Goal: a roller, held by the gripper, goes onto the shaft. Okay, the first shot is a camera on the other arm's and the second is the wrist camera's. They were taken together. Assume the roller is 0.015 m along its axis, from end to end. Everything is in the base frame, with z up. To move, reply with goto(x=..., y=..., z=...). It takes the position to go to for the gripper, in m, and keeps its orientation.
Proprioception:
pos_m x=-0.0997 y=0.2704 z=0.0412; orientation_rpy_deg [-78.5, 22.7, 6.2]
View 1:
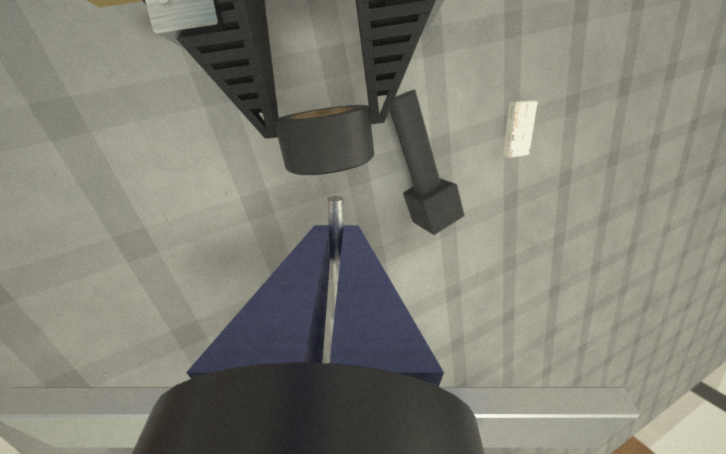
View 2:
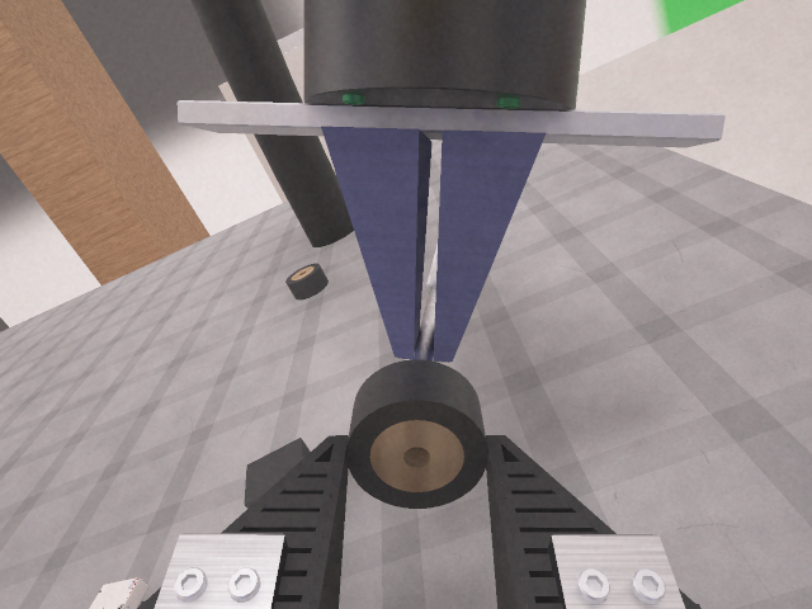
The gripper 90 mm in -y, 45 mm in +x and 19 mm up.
goto(x=-0.0547, y=0.1804, z=0.0602)
